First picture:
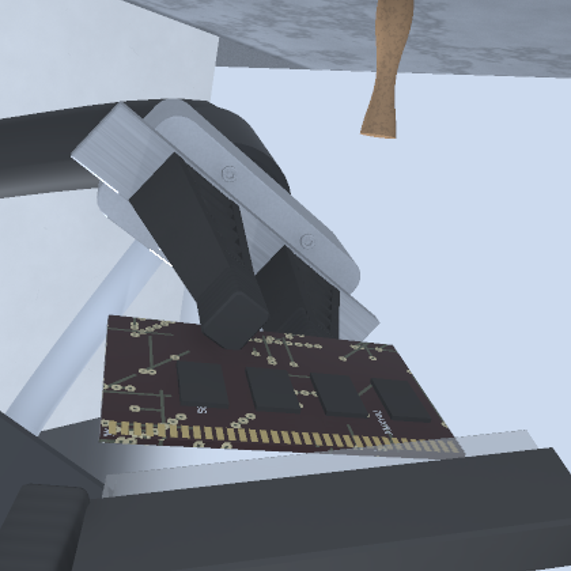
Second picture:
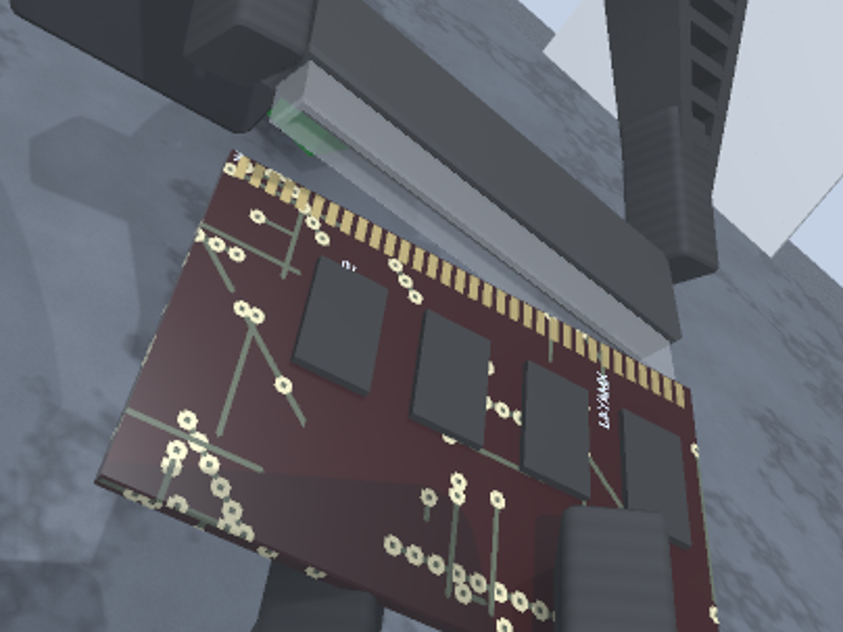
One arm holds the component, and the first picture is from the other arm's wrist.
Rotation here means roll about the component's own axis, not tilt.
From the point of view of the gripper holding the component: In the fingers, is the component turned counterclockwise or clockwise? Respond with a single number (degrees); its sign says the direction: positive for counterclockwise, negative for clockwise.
-31
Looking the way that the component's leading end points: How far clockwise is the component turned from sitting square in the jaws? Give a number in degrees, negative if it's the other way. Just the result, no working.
31
